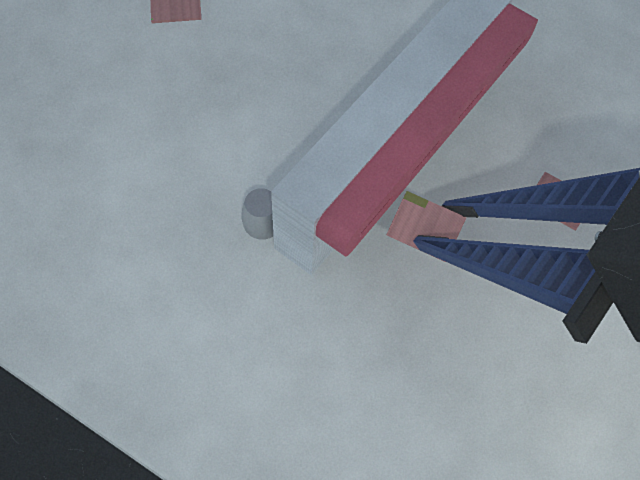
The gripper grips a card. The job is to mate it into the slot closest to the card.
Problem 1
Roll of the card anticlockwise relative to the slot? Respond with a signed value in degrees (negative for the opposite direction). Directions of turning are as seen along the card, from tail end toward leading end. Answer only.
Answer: 24.8
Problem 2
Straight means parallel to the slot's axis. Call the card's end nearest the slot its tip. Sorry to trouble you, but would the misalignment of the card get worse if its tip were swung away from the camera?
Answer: No
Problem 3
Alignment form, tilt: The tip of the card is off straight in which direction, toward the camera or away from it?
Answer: The tip is off straight by 11.6° toward the camera.
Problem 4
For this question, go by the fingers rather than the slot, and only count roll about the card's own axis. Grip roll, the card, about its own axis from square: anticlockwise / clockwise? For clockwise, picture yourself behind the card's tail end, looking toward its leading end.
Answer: Anticlockwise
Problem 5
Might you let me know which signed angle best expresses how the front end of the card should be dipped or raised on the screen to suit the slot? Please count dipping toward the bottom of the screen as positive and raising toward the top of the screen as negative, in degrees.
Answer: -9.7°
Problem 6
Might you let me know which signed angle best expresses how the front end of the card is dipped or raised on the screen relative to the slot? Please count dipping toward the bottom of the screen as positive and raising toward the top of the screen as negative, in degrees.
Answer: +9.7°
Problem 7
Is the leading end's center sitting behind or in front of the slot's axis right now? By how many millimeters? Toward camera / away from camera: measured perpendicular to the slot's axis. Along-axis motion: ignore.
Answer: Can't tell exactly from this view: probably between 7.0 mm in front and 3.0 mm behind. A closer look or another angle would help.
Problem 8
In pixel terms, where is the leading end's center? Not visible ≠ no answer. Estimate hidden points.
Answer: [396, 212]
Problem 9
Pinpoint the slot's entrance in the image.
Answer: [376, 215]
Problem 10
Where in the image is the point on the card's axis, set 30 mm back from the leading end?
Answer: [452, 238]
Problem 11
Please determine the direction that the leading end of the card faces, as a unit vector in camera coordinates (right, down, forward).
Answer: [-0.91, -0.42, 0.06]
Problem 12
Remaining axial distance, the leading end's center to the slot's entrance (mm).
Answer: 7.0 mm
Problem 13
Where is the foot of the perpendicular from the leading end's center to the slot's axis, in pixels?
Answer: [388, 223]
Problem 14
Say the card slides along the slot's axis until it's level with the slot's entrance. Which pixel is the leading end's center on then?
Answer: [384, 205]
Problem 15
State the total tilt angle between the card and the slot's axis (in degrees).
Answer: 15.1 deg
